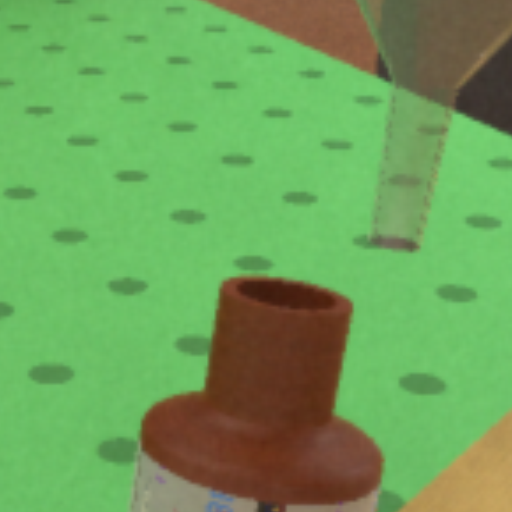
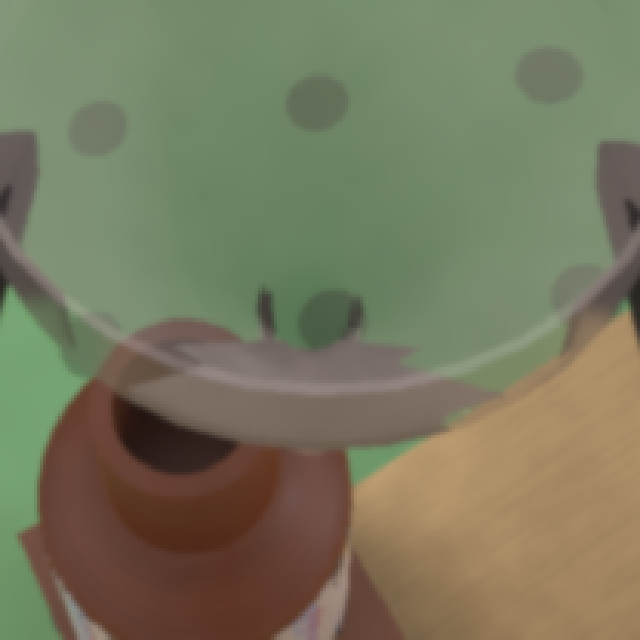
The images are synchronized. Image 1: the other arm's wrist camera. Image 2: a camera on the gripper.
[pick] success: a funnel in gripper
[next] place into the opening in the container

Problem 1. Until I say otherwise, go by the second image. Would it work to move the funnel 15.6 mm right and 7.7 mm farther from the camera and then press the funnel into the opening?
No. That move goes the wrong way. Move the funnel 15.6 mm left and 7.7 mm farther from the camera. Then push it straight in.

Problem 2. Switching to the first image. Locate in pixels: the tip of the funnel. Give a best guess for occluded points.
x=393, y=245

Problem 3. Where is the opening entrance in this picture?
x=286, y=294

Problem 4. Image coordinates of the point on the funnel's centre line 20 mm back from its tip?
x=415, y=133

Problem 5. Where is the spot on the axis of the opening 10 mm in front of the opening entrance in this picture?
x=296, y=240

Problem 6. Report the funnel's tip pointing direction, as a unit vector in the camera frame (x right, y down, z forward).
[-0.11, 0.95, 0.29]

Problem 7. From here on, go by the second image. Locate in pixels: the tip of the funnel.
x=308, y=418

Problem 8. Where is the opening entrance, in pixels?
x=181, y=404

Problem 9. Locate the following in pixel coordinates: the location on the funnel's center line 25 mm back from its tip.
x=309, y=323

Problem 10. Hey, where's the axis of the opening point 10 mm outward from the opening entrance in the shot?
x=176, y=371

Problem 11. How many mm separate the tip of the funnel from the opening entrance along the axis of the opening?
11.3 mm

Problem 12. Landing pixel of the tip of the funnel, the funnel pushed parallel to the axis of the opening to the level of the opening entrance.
x=308, y=454

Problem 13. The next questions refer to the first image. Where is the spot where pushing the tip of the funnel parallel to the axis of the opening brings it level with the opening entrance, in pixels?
x=382, y=305

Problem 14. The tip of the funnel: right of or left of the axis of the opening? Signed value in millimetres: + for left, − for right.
-17.0

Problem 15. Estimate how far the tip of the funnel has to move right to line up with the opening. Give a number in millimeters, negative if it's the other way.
-17.0
